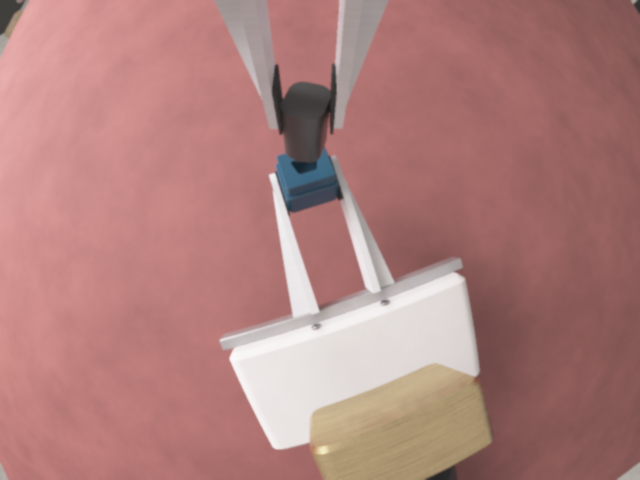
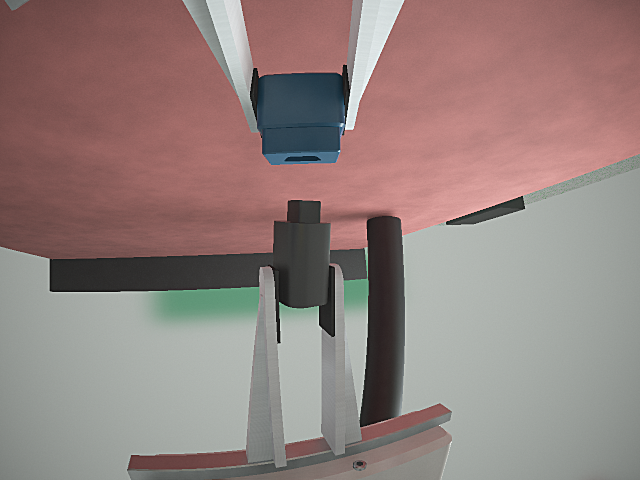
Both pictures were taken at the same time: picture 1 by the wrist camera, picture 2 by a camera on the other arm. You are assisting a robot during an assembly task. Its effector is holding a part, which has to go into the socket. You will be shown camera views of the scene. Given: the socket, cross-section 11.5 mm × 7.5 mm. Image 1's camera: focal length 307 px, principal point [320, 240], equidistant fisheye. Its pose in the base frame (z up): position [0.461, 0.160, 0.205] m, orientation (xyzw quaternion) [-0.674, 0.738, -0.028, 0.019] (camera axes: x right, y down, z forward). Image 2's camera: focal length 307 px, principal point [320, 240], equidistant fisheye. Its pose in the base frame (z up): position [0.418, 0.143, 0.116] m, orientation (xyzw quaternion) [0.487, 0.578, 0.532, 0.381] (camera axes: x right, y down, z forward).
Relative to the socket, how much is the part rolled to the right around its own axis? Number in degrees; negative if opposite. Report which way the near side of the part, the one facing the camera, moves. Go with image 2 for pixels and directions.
-56
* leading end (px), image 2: [302, 200]
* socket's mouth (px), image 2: [302, 158]
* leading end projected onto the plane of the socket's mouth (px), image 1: [307, 169]
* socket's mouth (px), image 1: [305, 164]

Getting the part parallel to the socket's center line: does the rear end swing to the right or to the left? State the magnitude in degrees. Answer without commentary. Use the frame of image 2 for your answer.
right, 4°
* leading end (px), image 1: [305, 153]
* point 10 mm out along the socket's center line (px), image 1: [304, 152]

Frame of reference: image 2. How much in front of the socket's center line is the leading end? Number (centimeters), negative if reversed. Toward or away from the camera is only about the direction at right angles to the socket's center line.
0.24

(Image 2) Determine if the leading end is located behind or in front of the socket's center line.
in front
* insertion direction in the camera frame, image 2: [-0.03, -1.00, -0.07]

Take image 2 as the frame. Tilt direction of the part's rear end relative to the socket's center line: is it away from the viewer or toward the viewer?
away

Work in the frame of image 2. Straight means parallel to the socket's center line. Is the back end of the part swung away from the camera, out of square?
Yes
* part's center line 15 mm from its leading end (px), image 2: [300, 252]
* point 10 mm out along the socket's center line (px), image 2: [303, 191]
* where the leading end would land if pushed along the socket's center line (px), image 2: [301, 157]
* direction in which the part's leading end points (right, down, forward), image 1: [-0.04, 0.33, 0.94]

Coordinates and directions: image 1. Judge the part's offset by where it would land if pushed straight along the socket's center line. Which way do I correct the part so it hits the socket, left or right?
left
